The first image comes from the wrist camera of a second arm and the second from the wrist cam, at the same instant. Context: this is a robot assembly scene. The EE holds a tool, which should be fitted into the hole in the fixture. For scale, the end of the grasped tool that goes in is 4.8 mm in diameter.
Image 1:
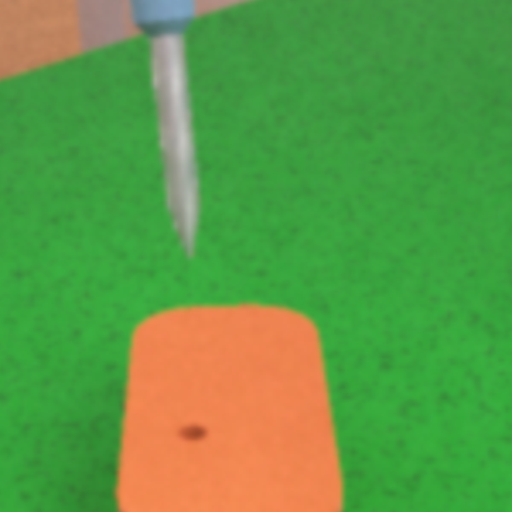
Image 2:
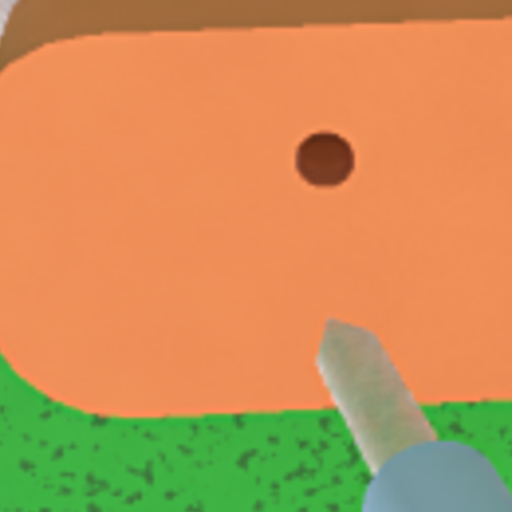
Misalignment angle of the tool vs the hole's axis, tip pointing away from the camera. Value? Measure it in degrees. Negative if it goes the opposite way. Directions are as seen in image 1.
-11

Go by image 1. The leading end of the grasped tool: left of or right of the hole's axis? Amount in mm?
0.6 mm right

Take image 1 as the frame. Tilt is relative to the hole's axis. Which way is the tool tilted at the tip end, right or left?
Right

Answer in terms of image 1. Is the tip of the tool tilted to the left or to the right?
The tip is tilted to the right.
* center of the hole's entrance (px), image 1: [192, 433]
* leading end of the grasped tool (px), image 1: [189, 257]
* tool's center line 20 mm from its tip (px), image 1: [174, 116]
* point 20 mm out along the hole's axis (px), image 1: [188, 323]
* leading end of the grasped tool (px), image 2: [330, 322]
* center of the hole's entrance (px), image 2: [324, 160]
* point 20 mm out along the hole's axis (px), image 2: [326, 256]
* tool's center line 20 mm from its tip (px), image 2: [389, 427]
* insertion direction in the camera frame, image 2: [-0.08, -0.50, 0.86]
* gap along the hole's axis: 30.7 mm
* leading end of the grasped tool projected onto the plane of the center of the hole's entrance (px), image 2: [327, 166]
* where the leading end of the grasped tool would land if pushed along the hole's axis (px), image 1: [195, 432]
